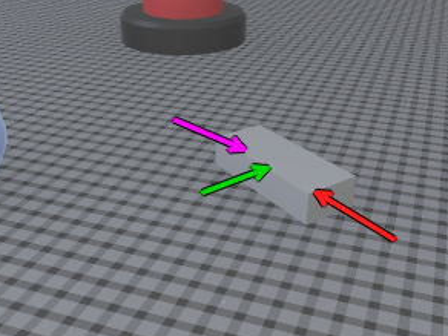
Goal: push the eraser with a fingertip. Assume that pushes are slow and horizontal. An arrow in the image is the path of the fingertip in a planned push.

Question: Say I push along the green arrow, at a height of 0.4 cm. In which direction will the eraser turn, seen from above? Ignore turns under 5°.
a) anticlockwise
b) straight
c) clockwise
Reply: c
